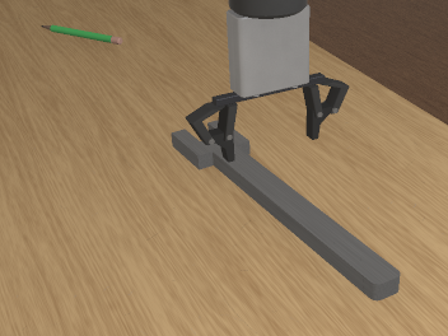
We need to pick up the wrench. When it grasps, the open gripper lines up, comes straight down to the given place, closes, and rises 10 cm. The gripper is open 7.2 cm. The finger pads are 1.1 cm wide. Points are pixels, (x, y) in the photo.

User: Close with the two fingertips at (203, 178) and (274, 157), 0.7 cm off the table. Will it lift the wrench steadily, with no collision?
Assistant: No.
